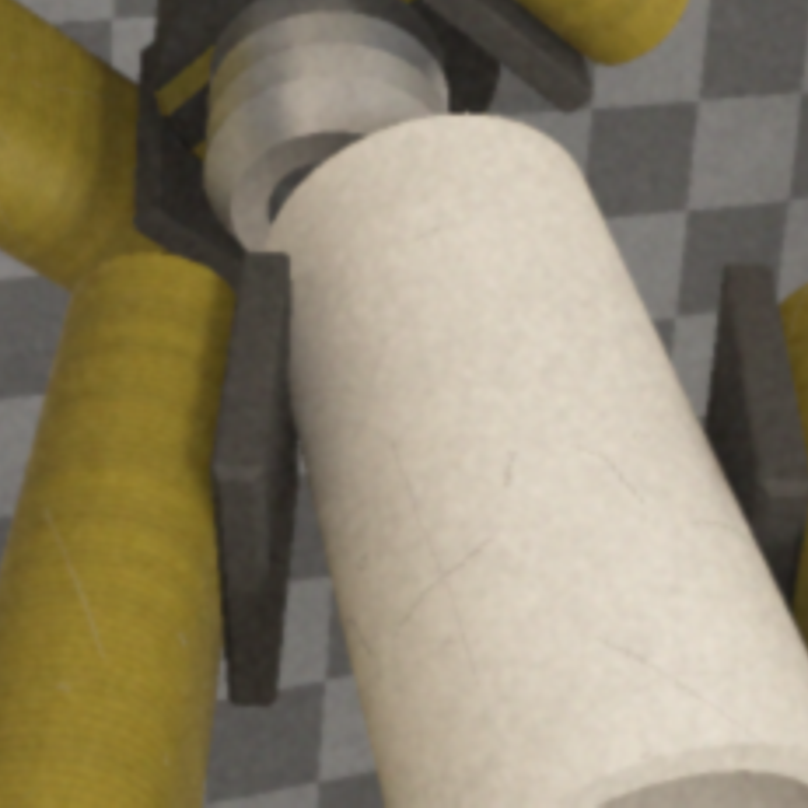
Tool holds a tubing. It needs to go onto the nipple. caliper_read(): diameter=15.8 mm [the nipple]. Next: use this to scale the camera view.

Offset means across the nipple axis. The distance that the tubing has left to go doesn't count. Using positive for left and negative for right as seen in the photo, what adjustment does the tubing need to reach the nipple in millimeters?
+5.5 mm

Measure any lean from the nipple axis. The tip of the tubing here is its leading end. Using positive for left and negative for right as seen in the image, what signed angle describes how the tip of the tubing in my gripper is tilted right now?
10°

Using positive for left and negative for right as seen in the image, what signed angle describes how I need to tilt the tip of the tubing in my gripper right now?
-10°

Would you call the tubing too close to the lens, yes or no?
Yes

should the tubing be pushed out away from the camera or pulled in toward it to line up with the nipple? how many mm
pushed out away from the camera, 2.2 mm

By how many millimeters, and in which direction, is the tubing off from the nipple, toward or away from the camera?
2.2 mm toward the camera
